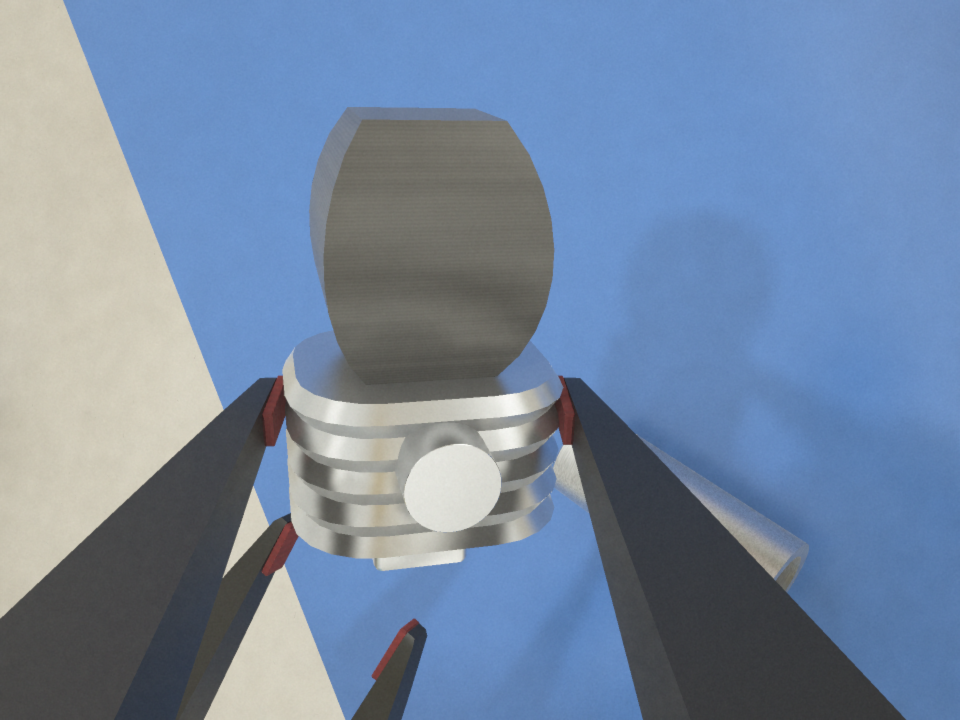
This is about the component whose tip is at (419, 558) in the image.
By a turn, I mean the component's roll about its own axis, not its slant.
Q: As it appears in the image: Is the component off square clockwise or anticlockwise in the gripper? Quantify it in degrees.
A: anticlockwise, 11°
